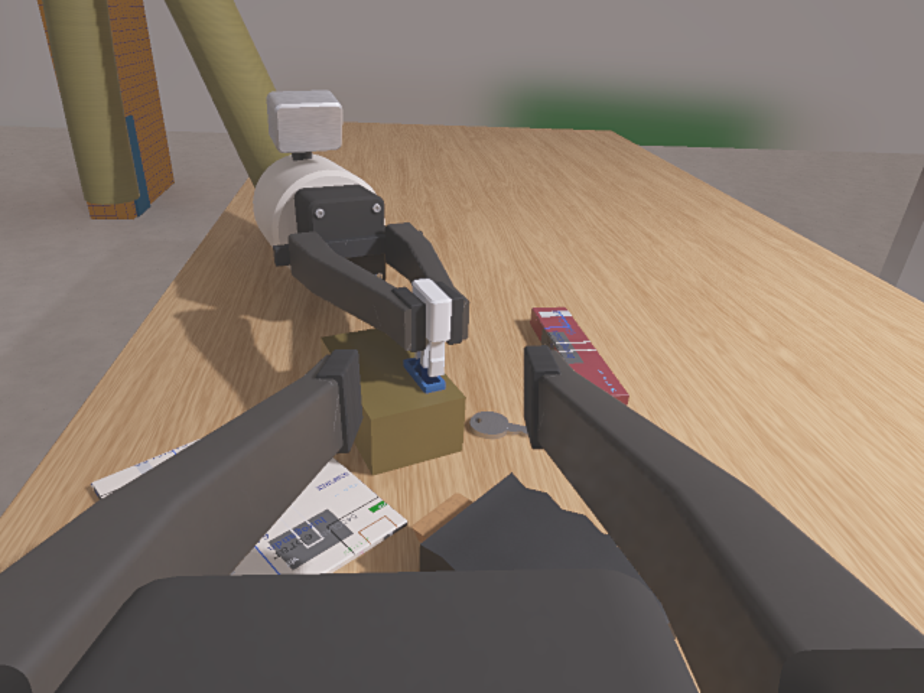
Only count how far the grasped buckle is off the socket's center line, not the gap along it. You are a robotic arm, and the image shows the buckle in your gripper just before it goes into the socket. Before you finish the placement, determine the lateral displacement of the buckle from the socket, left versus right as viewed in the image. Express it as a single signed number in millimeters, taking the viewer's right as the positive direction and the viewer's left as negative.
+2.2 mm
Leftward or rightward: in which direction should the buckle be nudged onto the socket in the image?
Leftward
